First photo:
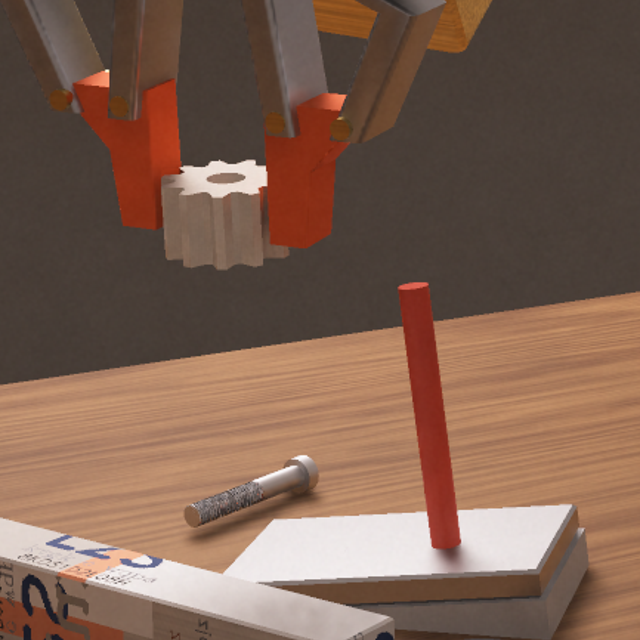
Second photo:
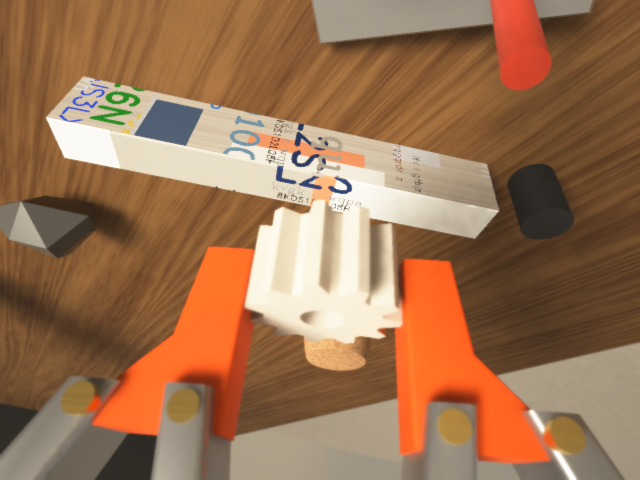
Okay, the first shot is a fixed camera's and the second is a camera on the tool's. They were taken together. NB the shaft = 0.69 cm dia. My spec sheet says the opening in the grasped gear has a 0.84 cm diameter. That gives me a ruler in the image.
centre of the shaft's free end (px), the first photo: (413, 285)
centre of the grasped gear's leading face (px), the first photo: (230, 249)
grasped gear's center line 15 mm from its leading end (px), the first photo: (226, 182)
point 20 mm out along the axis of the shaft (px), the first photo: (402, 198)
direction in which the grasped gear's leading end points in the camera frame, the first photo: [0.01, 0.95, 0.30]
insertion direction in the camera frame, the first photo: [0.11, 0.98, 0.19]
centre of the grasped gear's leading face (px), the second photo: (328, 243)
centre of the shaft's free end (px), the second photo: (525, 69)
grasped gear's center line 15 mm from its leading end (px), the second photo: (323, 314)
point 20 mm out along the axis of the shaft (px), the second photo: (543, 155)
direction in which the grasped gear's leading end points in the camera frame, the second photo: [0.07, -0.84, 0.53]
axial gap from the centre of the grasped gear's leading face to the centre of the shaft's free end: 16.3 mm
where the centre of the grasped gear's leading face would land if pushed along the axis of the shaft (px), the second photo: (342, 186)
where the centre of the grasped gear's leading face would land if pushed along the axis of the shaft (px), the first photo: (240, 322)
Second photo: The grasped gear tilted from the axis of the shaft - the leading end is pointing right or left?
left
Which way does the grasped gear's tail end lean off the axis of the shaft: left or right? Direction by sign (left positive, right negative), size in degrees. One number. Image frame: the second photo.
-7.3
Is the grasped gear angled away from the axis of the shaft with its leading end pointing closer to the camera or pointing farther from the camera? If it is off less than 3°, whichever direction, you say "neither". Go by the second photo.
closer
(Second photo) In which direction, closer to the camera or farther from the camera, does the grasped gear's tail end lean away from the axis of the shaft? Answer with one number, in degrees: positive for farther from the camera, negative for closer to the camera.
5.1
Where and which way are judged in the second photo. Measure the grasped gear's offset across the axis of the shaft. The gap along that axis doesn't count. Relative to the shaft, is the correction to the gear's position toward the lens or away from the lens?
Toward the lens
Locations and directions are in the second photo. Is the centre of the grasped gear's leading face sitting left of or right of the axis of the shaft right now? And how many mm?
left, 30.4 mm
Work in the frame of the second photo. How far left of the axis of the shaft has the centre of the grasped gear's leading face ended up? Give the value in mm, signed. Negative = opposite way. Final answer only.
30.4
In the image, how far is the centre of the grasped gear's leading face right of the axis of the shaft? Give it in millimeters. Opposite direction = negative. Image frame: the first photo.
-38.6
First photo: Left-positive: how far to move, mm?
-38.6 mm
